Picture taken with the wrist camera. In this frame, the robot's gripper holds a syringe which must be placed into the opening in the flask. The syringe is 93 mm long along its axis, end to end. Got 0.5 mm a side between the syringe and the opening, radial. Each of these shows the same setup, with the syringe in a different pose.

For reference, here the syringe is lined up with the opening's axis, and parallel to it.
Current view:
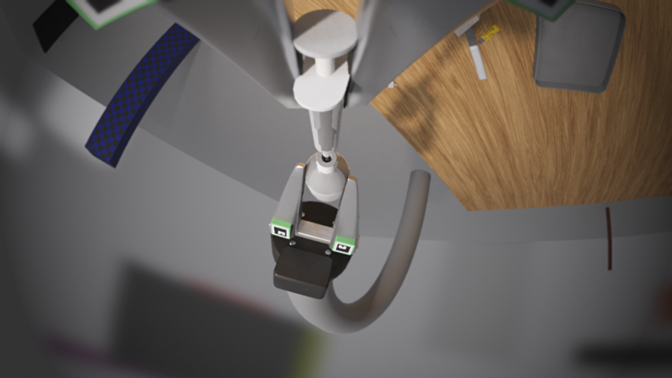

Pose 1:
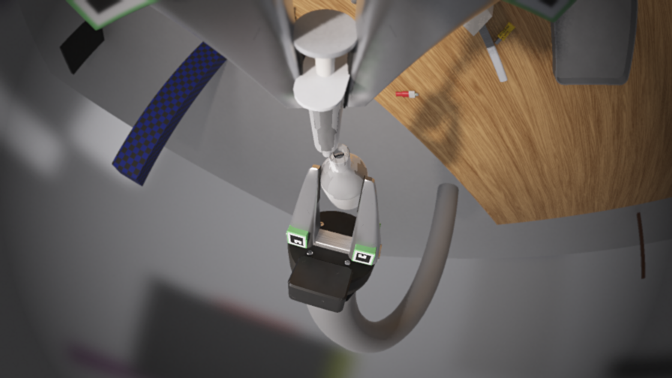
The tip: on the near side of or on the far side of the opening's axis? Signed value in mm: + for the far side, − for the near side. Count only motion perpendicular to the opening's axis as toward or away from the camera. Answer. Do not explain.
+2

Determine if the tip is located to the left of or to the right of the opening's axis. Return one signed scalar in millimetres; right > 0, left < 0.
-6

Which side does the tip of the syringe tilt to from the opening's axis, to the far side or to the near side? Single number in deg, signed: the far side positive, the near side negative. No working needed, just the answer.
+7

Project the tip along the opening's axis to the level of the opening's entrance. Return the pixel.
(326, 153)
